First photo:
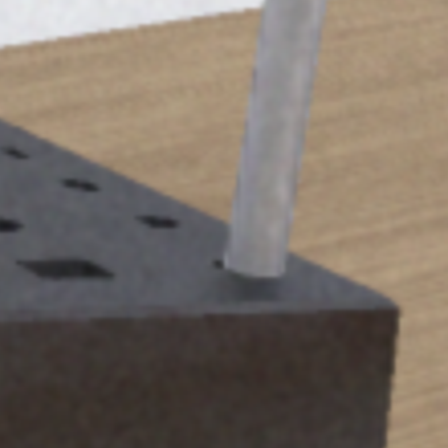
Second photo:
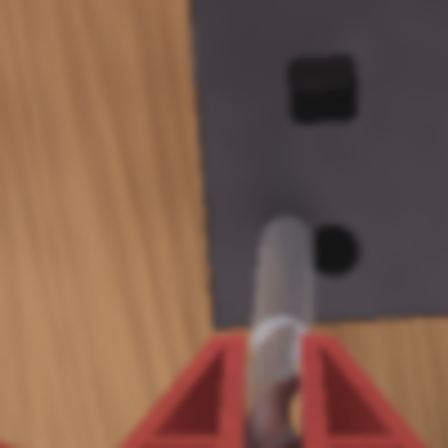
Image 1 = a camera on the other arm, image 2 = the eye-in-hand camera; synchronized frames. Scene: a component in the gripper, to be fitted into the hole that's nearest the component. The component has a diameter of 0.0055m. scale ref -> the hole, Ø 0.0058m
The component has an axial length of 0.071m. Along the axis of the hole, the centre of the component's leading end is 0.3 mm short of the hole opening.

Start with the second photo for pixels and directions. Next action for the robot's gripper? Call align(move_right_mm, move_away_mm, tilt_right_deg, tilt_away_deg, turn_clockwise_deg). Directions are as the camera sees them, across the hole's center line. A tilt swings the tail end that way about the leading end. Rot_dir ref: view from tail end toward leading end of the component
align(4.8, 1.7, 2, -3, 0)

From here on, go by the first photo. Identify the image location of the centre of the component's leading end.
(252,275)

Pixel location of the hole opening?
(243,264)

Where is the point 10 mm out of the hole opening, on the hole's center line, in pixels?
(253,158)

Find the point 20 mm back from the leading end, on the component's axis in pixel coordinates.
(286,56)

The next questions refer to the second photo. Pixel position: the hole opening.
(332,251)

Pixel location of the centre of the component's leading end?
(287,239)

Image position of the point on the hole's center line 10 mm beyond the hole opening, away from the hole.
(335,277)

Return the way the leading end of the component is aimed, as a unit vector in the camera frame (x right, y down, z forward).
[0.03, -0.31, 0.95]

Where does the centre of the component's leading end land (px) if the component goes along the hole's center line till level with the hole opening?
(287,238)

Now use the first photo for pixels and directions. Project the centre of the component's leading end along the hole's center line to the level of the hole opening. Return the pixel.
(252,277)
